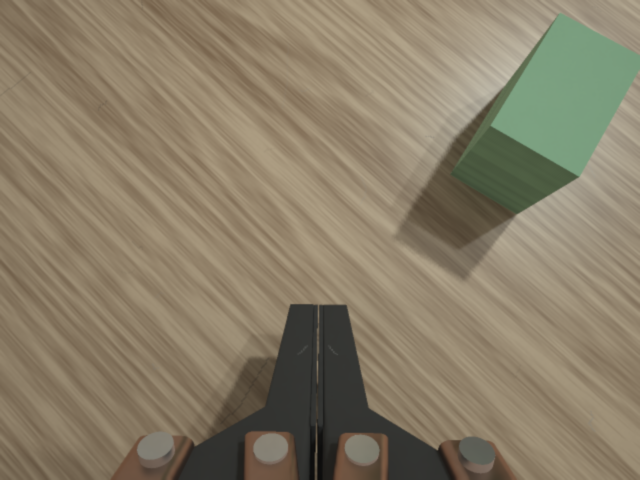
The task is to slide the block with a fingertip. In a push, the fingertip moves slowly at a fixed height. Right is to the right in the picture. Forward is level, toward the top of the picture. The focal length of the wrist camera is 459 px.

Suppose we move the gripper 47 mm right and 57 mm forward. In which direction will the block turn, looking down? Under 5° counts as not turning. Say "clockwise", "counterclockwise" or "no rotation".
clockwise

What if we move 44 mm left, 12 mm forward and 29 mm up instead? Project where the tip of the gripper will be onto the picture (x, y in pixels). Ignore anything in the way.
[53, 280]

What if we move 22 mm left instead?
[220, 347]

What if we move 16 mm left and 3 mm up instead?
[245, 347]

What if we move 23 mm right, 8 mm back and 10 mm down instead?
[411, 378]

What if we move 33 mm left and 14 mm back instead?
[166, 412]

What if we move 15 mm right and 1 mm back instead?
[385, 352]
